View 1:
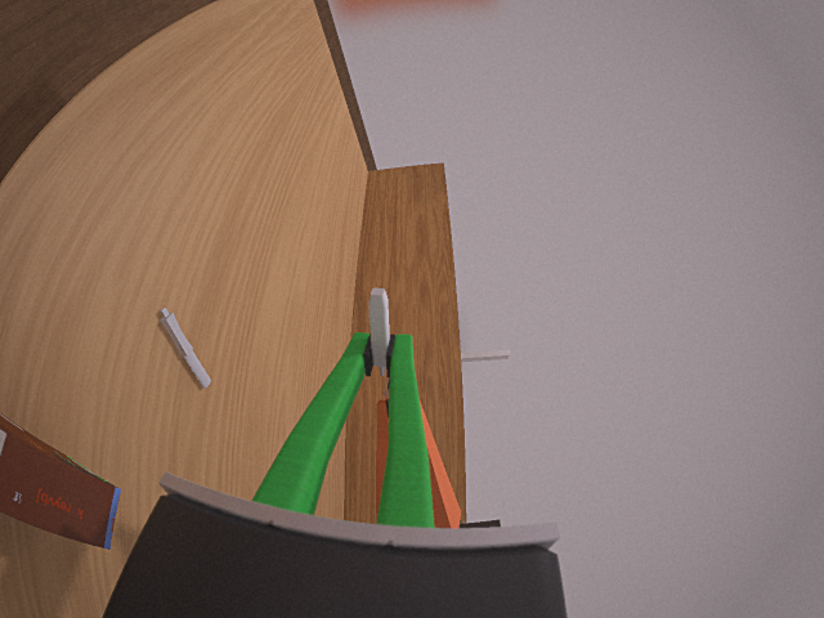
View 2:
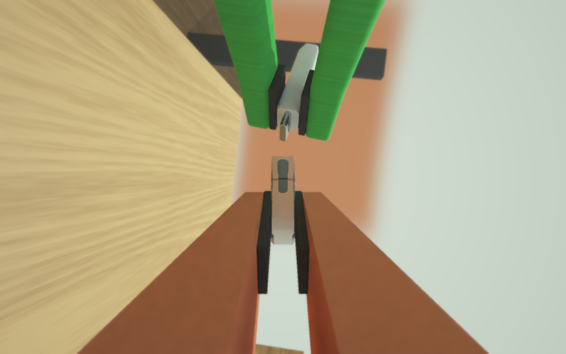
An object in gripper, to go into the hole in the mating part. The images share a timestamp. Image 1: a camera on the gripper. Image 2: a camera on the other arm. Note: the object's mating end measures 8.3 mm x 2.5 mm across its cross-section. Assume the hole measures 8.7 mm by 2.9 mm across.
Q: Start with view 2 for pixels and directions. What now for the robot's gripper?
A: Tilt the object's tail end 14° left and 2° closer to the camera, pivoting on its tip. Move the object 2.7 mm farther from the camera. Then push it straight in.
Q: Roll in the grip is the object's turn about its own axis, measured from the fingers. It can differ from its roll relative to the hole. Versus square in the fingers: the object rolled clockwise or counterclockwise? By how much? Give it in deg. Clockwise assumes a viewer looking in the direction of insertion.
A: 0°
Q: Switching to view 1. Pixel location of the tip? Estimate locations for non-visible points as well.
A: (382, 371)
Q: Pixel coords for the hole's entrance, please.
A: (390, 383)
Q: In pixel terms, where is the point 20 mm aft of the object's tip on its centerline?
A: (380, 340)
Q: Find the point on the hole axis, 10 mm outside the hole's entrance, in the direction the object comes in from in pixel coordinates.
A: (384, 370)
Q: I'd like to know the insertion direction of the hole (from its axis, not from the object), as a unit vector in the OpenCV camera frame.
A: [0.25, 0.84, 0.48]
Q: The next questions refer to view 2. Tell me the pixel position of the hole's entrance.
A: (283, 167)
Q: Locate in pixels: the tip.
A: (282, 133)
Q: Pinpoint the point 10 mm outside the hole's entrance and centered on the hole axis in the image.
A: (283, 143)
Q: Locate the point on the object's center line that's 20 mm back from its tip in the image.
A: (296, 94)
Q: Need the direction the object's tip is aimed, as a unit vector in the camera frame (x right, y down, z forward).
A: [-0.25, 0.80, -0.55]
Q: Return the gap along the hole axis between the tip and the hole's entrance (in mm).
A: 12.1
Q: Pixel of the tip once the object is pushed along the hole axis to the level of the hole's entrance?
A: (282, 162)
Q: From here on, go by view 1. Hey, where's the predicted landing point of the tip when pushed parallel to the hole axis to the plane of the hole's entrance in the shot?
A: (389, 387)
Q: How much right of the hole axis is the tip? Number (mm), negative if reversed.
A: -1.1
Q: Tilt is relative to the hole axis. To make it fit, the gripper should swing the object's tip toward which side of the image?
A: Right
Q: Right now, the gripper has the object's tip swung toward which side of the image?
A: Left
